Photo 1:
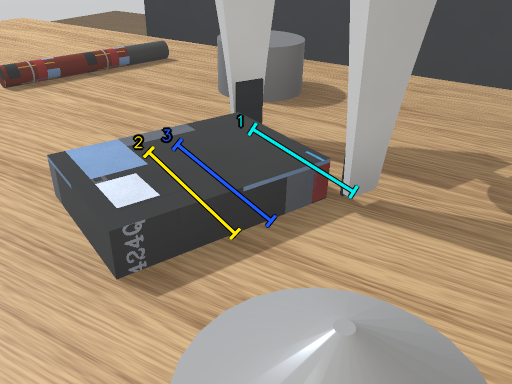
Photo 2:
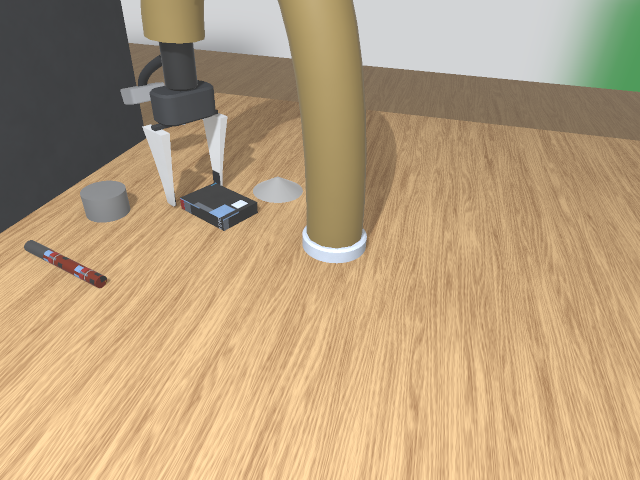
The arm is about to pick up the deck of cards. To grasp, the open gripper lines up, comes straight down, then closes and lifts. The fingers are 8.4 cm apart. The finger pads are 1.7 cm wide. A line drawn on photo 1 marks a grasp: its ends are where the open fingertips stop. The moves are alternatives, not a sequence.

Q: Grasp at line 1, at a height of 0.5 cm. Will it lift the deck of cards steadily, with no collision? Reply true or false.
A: false

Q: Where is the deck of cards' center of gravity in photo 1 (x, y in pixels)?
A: [191, 177]

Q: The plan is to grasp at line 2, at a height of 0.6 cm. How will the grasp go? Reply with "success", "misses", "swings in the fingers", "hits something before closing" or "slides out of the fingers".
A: success
